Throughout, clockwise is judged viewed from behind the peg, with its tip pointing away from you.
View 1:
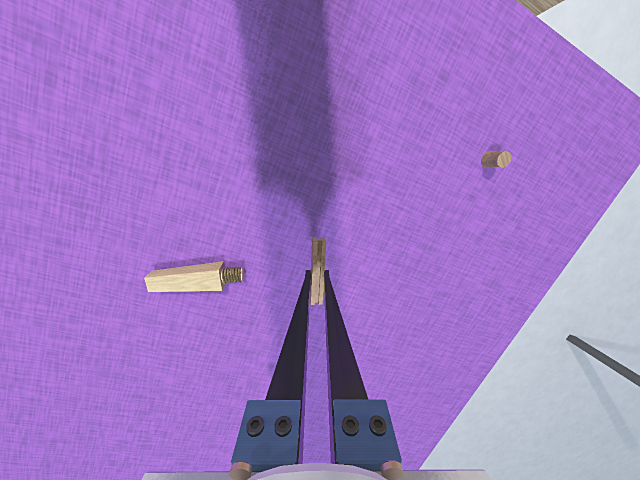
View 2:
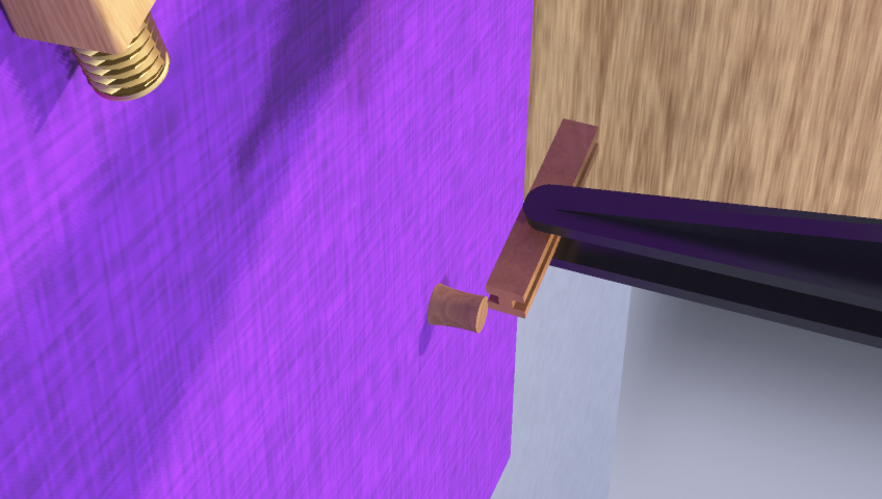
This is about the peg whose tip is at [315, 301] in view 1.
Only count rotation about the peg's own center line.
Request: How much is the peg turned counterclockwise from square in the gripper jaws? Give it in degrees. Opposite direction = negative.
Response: 8
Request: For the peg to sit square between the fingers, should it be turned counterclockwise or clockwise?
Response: Clockwise
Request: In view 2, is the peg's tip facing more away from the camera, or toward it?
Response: Toward
